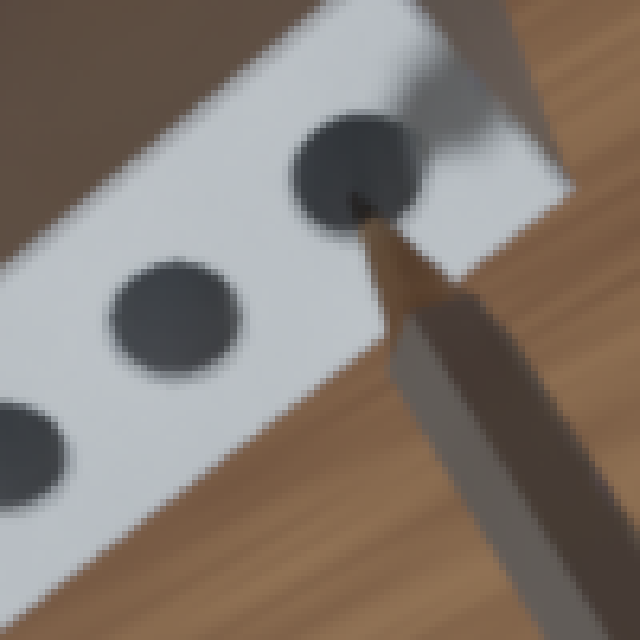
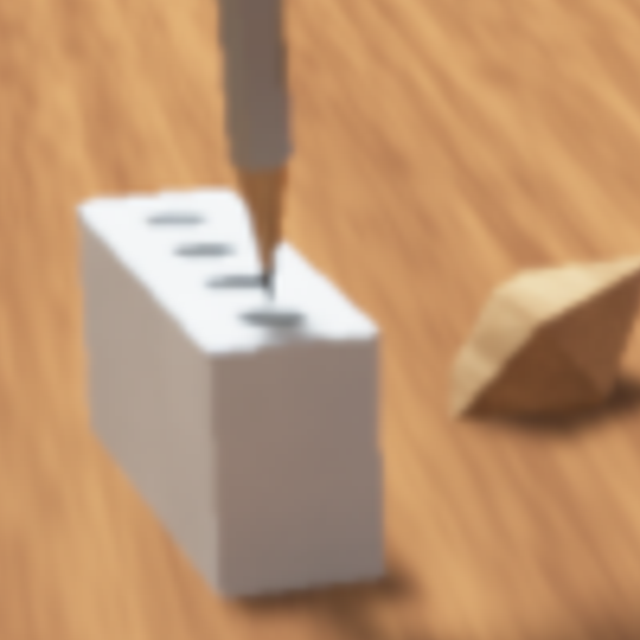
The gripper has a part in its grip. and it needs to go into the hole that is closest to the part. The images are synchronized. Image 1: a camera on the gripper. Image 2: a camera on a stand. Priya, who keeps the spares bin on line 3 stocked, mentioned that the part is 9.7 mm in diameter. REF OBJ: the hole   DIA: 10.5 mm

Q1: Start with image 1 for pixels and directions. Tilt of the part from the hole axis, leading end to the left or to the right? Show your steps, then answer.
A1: Leading end at [354, 198]
50 mm back along its center line: [581, 567]
If it were straight, that would be at [471, 603]
The difference has a component of 115.8 px to the right
At about 14.88 px/mm, that's 115.8 / 14.88 = 7.8 mm
Its back end leans asin(7.8 / 50) = 9° that way, so its leading end points to the left
So: Left

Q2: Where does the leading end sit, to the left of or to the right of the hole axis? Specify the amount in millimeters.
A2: 0.8 mm left
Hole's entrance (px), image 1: [359, 178]
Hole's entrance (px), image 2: [272, 315]
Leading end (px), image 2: [270, 301]
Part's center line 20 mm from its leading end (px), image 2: [261, 175]
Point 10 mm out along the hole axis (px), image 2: [270, 248]
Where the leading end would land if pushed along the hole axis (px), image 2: [270, 313]
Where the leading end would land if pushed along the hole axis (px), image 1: [351, 185]
